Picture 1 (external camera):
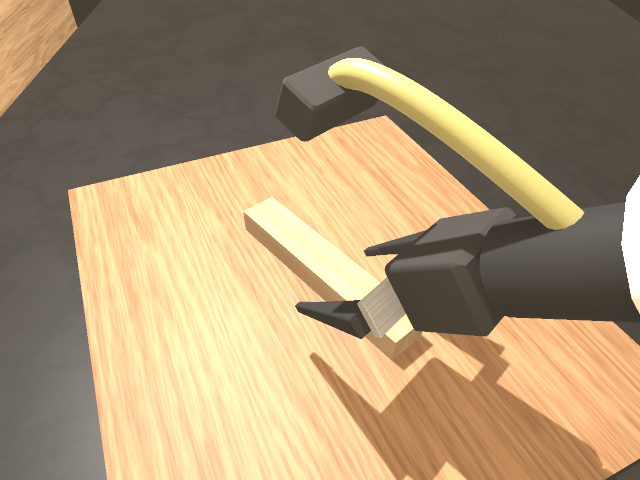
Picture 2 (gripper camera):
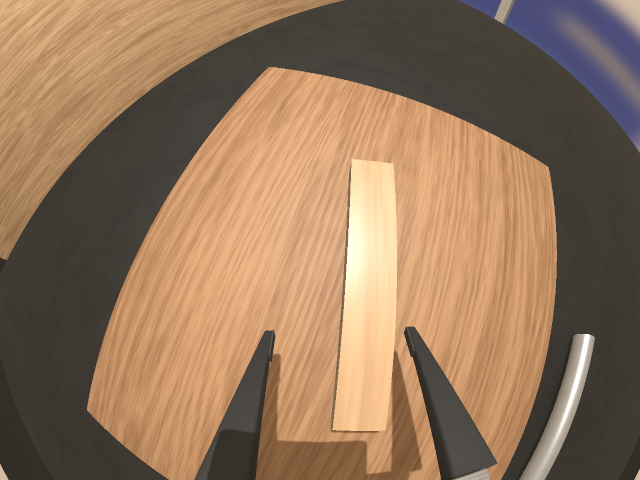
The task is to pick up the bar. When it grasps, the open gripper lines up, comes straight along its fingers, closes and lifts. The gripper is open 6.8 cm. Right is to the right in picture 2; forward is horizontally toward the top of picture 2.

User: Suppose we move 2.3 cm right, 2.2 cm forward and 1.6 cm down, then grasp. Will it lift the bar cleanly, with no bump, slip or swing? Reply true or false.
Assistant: true

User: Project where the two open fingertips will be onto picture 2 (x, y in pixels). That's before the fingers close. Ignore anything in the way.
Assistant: [319, 296] and [429, 291]

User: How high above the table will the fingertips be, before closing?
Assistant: 2.2 cm

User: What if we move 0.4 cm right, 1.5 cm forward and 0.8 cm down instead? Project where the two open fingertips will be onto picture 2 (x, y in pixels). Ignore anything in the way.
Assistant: [284, 306] and [405, 303]

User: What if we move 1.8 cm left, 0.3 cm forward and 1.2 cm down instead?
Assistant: [248, 326] and [368, 326]

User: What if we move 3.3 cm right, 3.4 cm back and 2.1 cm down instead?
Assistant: [337, 388] and [443, 376]

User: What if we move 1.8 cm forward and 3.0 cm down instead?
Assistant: [283, 303] and [389, 301]

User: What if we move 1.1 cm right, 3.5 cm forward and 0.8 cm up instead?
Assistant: [295, 265] and [424, 262]

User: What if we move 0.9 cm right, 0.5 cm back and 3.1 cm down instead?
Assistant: [296, 340] and [402, 336]
